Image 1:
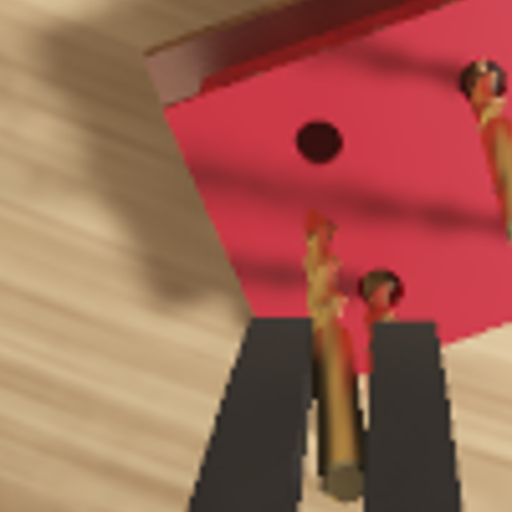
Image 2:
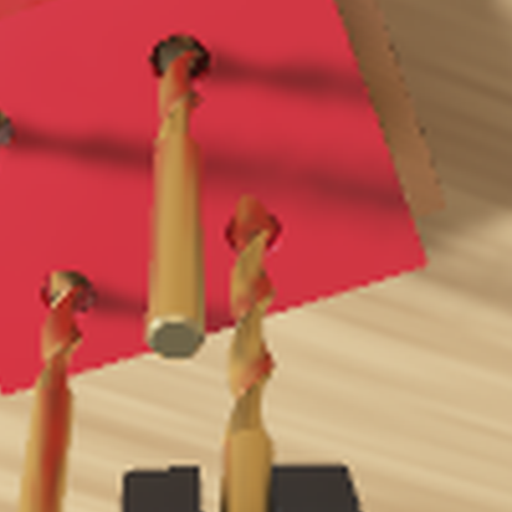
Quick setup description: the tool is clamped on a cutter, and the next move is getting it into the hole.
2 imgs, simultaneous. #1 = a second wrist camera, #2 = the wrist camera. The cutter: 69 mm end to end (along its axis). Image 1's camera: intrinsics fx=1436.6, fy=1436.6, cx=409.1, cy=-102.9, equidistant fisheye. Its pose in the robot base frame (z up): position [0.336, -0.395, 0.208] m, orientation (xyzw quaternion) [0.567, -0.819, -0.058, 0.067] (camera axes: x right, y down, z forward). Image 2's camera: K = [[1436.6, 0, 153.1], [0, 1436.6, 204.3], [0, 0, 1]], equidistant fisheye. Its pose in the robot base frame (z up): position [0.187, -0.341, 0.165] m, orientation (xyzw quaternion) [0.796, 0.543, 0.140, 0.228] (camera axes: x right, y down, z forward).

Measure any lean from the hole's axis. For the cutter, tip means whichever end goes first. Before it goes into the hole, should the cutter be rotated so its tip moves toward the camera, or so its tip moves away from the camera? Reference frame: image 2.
It should be rotated so its tip moves away from the camera.
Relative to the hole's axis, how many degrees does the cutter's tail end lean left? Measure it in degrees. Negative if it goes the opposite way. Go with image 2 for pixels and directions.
2.9
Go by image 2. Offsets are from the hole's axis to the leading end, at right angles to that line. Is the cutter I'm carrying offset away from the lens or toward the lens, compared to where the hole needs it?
It's offset toward the lens.
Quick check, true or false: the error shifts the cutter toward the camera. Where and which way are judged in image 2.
True
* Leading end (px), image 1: (320, 222)
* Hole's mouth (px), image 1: (318, 143)
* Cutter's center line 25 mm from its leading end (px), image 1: (327, 294)
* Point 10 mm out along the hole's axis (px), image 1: (316, 168)
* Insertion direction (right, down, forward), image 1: [-0.04, -0.17, 0.98]
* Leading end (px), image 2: (254, 209)
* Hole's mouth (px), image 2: (254, 233)
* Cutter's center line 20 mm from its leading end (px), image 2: (252, 321)
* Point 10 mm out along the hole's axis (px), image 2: (257, 280)
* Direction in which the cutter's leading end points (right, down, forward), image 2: [0.07, -0.55, 0.83]
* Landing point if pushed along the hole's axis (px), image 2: (252, 172)
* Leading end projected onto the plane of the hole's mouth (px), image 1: (321, 199)
